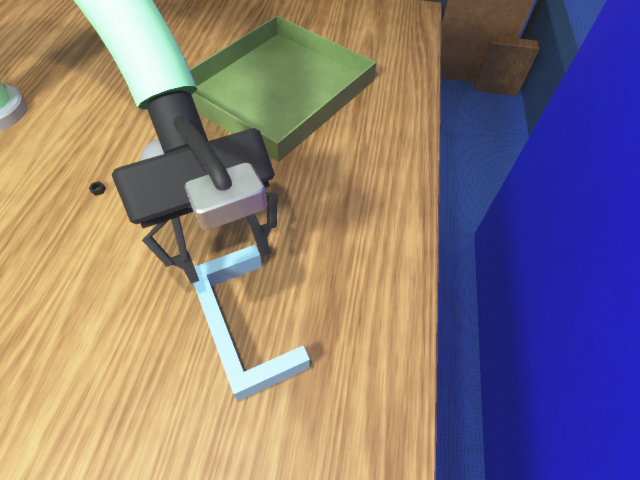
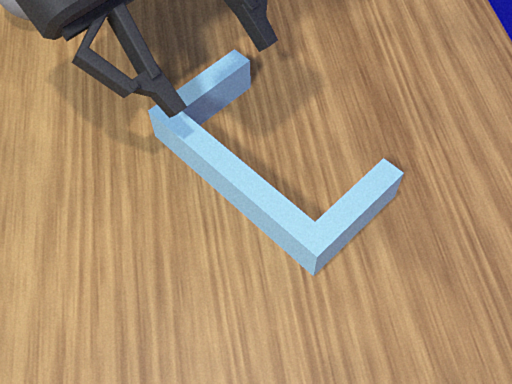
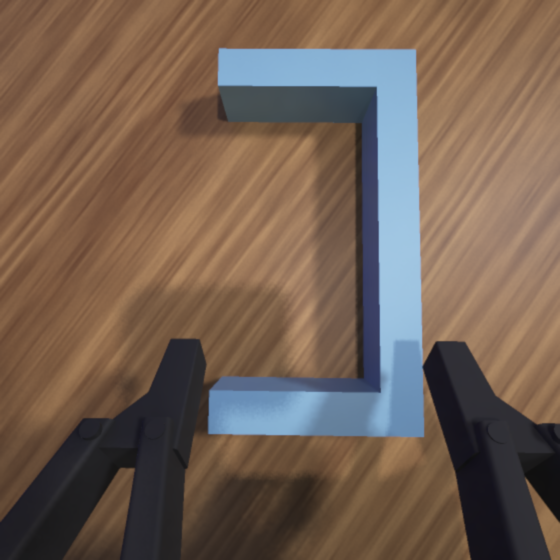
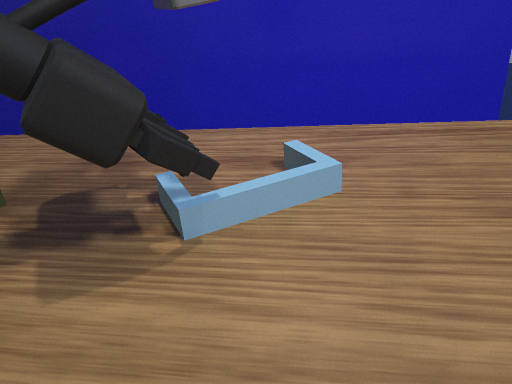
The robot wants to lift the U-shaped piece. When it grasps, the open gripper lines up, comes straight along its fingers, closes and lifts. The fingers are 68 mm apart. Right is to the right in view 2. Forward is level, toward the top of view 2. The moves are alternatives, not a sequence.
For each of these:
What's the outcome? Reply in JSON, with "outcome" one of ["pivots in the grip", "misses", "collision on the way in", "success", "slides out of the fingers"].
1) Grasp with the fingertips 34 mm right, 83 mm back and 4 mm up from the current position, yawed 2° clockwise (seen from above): {"outcome": "misses"}
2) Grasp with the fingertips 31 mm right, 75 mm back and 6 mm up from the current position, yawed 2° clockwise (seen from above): {"outcome": "misses"}
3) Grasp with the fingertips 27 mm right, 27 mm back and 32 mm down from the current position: {"outcome": "collision on the way in"}
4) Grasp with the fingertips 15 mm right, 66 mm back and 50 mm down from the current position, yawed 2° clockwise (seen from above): {"outcome": "collision on the way in"}
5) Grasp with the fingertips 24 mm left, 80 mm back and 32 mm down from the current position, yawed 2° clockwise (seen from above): {"outcome": "collision on the way in"}
